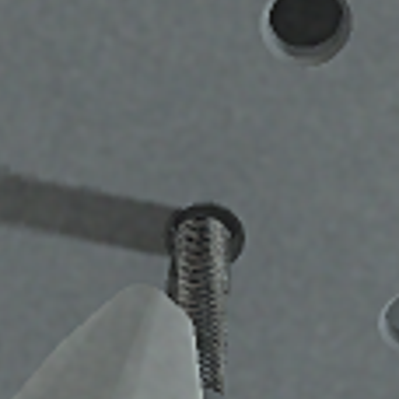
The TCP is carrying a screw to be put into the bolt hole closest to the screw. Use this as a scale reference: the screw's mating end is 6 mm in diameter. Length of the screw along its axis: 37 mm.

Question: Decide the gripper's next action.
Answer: It's lined up and straight, so slide it straight in.
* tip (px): (202, 239)
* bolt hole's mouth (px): (203, 237)
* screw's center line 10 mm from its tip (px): (197, 290)
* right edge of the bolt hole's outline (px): (237, 241)
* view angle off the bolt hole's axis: 27.7°
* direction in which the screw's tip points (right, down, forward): [0.10, -0.50, 0.86]
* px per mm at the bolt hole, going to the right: 9.7
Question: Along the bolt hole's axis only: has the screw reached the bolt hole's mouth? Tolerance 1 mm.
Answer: yes
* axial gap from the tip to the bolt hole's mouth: 0.2 mm
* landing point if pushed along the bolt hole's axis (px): (202, 238)
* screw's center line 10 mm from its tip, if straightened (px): (195, 288)
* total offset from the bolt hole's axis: 0.2 mm
